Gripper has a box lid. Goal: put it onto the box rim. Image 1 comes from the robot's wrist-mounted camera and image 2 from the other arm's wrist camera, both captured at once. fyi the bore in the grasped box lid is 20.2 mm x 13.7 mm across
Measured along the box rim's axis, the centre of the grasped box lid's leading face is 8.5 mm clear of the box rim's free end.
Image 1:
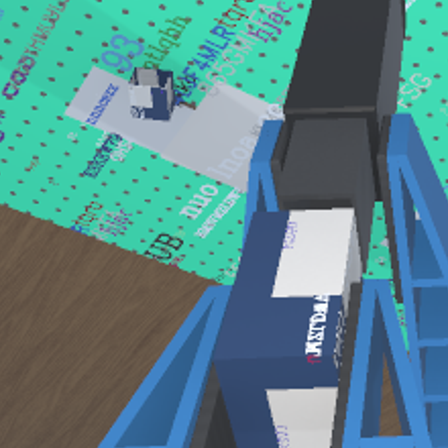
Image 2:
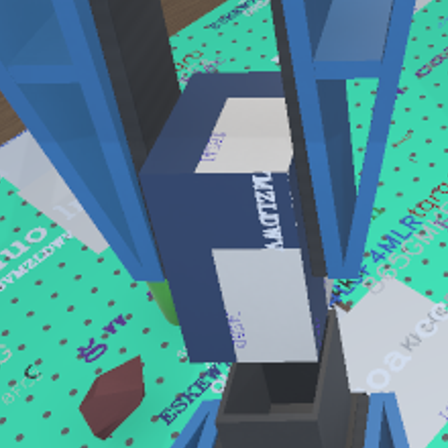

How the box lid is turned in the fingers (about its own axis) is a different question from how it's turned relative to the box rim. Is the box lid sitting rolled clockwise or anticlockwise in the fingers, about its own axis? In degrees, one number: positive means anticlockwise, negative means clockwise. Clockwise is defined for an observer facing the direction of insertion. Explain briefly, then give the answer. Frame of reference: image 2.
Across its leading end, its midline runs from [211, 302] to [330, 300]
Square in the fingers, that would run from [211, 302] to [330, 300]
So it's rolled about 0°
Answer: 0
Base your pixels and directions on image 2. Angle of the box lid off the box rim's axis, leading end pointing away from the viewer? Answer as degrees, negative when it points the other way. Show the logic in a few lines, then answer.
Leading end at [271, 301]
20 mm back along its center line: [247, 179]
If it were straight, that would be at [244, 182]
The difference has a component of 2.9 px away from the viewer
At about 4.84 px/mm, that's 2.9 / 4.84 = 0.6 mm
Its back end leans asin(0.6 / 20) = 2° that way, so its leading end points toward the viewer
Answer: -2
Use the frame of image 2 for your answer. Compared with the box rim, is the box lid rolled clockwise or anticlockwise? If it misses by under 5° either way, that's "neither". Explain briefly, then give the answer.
Across its leading end, its midline runs from [211, 302] to [330, 300]
Matched to the box rim, that would run from [211, 302] to [330, 300]
So it's rolled about 0°
Answer: neither
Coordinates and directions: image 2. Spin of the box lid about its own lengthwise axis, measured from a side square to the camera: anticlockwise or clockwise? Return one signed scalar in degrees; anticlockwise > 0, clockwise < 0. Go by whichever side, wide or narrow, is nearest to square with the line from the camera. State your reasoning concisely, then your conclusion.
Across its leading end, its midline runs from [211, 302] to [330, 300]
Square to the camera, that would run from [210, 315] to [329, 288]
So it's rolled about 18° clockwise
Answer: -18
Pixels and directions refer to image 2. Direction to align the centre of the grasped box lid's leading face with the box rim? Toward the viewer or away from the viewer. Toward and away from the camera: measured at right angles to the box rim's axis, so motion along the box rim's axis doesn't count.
toward
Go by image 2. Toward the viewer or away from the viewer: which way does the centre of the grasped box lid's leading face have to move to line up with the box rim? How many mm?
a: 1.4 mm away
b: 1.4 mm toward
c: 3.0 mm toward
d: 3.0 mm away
c
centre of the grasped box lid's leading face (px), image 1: [312, 260]
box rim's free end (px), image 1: [323, 236]
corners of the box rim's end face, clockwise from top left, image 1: [276, 195], [354, 193], [366, 274], [293, 276]
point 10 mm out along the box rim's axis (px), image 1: [315, 280]
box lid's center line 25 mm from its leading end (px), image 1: [289, 389]
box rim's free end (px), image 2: [279, 362]
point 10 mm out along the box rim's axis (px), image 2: [266, 310]
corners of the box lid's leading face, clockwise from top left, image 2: [230, 248], [340, 247], [318, 363], [190, 364]
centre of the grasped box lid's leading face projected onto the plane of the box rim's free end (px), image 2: [281, 345]
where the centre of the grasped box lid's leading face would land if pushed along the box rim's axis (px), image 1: [319, 223]
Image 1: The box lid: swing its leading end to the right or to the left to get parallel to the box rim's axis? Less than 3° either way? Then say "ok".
ok
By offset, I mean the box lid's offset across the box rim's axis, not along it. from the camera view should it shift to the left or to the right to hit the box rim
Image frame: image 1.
to the right
